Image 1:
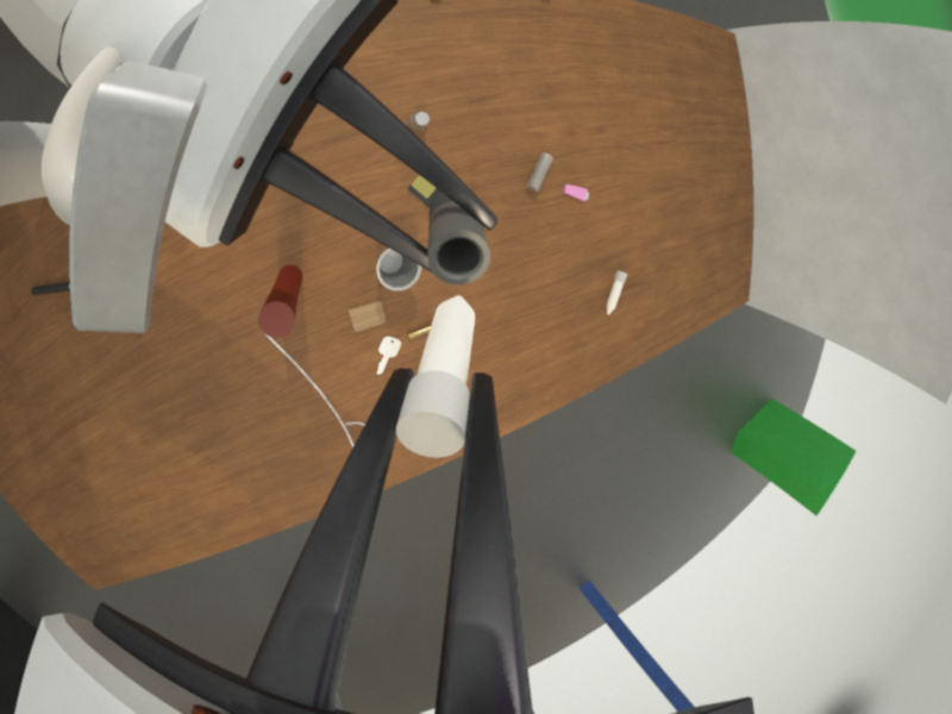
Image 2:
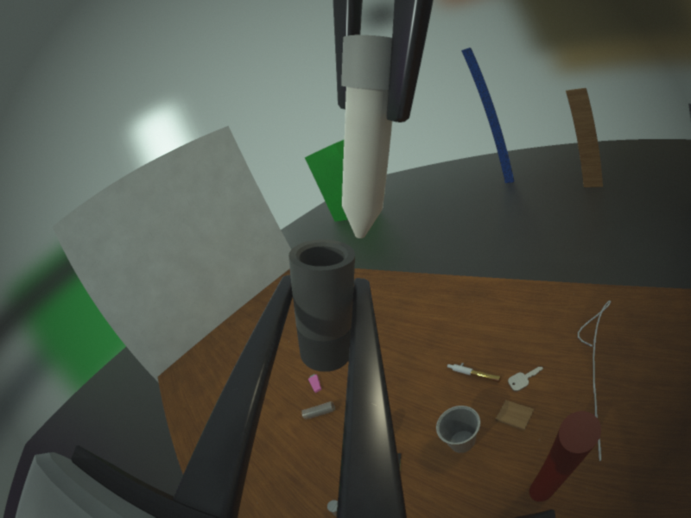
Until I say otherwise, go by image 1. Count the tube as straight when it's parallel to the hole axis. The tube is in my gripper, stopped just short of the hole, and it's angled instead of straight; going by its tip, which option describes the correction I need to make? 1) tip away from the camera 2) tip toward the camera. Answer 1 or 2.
2
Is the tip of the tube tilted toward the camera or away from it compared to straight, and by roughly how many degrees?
Away from the camera, 6°
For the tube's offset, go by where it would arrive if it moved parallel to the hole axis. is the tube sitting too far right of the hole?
no
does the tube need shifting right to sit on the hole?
yes
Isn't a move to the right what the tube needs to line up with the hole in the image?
Yes
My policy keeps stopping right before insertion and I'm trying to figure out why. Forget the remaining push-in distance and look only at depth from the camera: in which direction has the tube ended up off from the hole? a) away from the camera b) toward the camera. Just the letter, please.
a
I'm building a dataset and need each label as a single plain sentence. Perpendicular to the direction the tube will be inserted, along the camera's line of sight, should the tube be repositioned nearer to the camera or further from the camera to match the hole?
It should be repositioned nearer to the camera.
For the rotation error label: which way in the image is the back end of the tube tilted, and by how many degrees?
Left, 9°
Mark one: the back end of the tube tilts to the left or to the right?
left
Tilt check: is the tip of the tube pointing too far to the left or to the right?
right
